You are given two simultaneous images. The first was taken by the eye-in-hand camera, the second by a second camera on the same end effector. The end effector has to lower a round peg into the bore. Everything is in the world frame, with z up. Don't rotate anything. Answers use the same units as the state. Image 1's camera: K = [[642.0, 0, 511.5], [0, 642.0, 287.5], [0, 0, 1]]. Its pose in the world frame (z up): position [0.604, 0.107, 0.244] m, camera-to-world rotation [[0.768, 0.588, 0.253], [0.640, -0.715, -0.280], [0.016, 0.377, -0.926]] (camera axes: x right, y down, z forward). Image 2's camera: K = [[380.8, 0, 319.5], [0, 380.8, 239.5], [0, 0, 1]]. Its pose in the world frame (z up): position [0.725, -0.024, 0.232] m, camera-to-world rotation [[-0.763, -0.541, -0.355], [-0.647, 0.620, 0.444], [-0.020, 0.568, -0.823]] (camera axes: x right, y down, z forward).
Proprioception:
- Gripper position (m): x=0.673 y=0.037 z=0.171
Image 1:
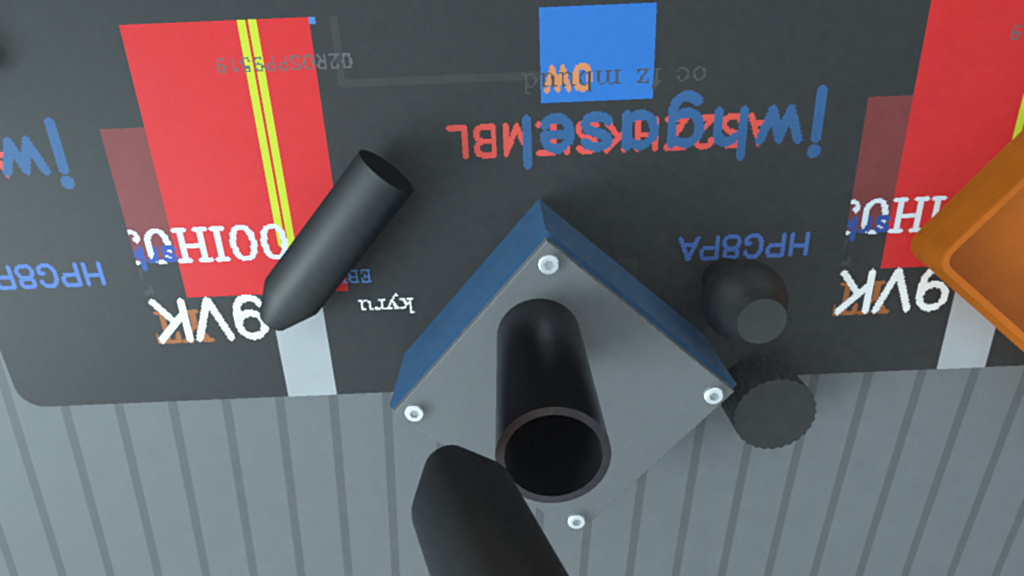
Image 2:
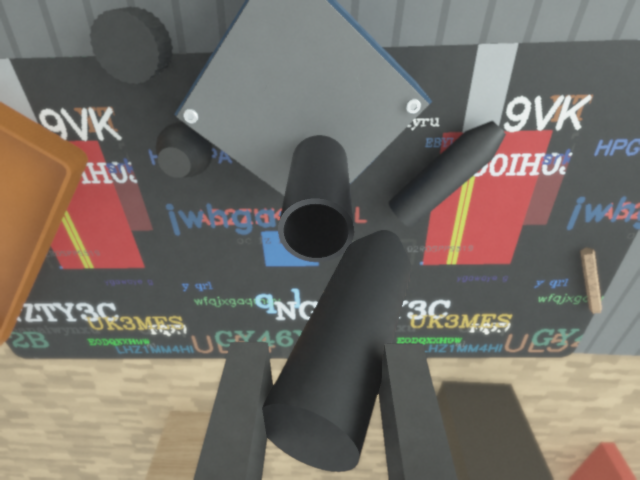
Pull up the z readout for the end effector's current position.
0.171

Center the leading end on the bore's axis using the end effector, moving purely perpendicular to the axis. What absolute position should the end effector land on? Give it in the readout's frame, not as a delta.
x=0.694 y=0.053 z=0.171
